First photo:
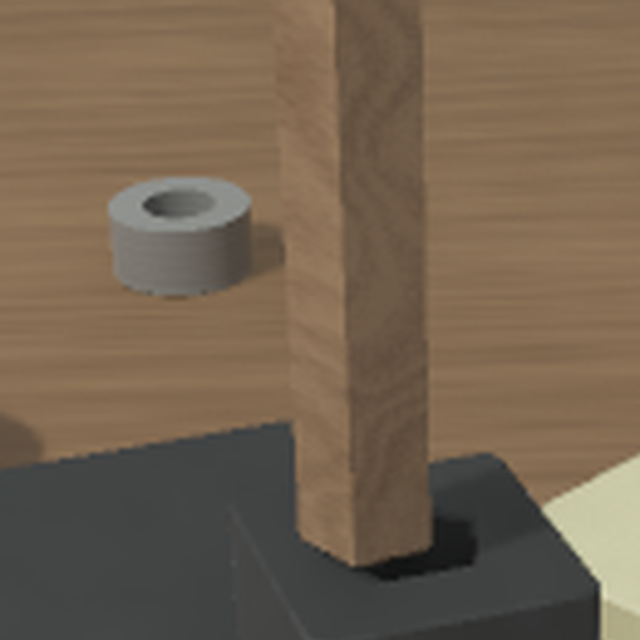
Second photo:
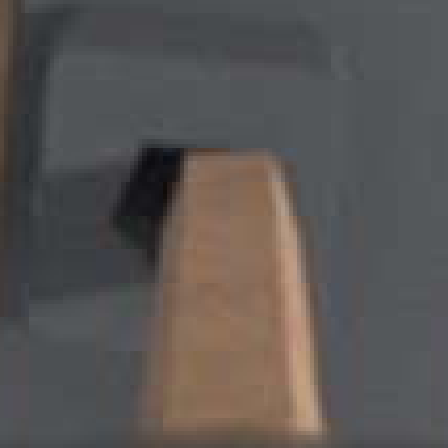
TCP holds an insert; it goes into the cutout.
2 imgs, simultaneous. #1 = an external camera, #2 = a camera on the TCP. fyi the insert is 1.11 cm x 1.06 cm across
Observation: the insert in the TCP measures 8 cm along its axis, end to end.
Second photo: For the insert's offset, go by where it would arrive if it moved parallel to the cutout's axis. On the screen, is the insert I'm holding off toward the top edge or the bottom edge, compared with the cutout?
top
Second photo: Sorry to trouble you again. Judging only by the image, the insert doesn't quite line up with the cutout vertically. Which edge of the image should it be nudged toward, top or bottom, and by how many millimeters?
Bottom, 0.7 mm
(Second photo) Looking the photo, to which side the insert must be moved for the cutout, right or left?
Left
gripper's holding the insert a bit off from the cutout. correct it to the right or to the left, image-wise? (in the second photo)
to the left
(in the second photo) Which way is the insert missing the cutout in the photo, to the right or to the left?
It's missing it to the right.
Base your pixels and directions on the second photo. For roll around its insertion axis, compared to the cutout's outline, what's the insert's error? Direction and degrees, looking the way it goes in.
Counterclockwise 6°
